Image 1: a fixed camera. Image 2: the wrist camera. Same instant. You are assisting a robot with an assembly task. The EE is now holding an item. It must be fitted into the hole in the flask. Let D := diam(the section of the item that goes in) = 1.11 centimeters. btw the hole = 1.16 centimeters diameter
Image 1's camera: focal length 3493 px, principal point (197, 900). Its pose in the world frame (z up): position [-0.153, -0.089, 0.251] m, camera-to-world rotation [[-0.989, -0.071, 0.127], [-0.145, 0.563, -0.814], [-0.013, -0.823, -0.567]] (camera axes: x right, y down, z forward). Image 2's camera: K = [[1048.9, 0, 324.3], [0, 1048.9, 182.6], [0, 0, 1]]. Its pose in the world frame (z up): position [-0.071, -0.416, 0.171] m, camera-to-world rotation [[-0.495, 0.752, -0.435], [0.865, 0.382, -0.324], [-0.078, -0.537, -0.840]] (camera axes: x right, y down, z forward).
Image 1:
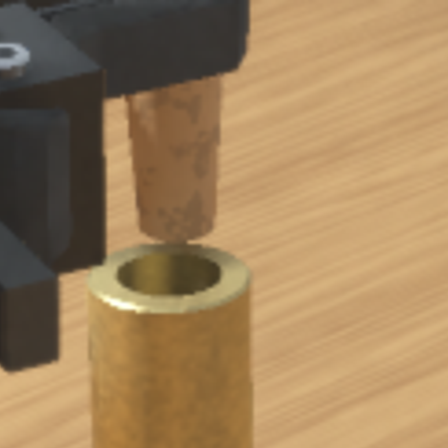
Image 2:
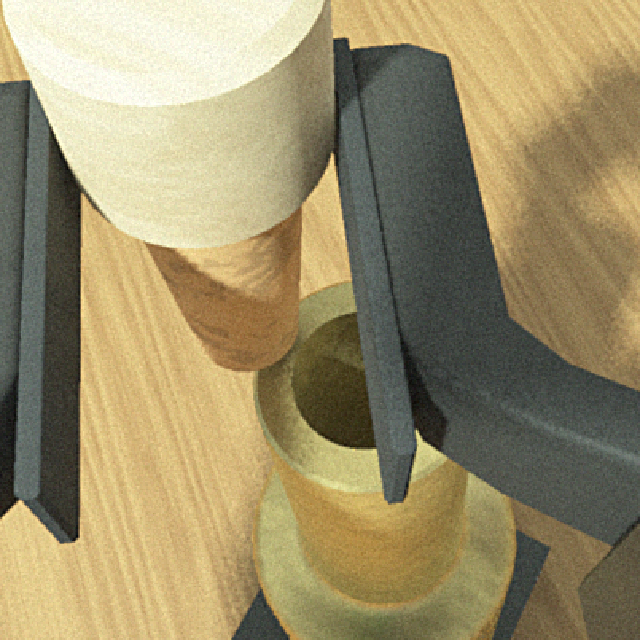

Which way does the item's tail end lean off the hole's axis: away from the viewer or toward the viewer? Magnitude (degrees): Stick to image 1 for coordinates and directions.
toward, 3.1°
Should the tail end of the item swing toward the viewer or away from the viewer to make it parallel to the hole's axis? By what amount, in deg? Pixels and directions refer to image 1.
away, 3.1°
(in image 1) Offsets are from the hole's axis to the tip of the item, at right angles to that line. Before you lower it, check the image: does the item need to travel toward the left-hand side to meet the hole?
Yes
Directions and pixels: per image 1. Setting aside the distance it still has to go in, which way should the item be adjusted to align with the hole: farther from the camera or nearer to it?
Nearer
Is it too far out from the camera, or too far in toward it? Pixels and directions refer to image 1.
Too far out from the camera, 10.4 mm.
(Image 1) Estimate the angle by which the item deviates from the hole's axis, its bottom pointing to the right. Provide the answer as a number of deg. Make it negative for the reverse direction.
+0.4
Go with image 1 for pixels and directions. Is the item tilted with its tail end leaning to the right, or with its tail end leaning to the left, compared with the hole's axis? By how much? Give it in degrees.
left, 0.4°
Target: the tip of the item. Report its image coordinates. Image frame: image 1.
(176, 224)
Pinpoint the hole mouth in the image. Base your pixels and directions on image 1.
(169, 274)
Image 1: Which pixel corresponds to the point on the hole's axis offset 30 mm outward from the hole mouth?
(163, 7)
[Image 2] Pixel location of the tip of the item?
(246, 322)
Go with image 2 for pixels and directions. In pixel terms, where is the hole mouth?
(364, 378)
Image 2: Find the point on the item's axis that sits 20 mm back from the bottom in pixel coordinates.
(218, 197)
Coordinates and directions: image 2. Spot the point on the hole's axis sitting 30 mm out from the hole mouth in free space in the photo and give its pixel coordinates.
(339, 170)
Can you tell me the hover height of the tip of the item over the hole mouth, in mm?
1.3 mm
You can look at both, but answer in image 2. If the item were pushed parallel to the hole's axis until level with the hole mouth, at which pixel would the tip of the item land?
(248, 328)
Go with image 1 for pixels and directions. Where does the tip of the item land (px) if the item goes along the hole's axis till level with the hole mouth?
(177, 235)
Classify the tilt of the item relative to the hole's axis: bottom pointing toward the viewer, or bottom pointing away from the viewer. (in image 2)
away
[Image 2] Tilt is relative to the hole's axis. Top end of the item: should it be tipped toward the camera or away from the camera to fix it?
away
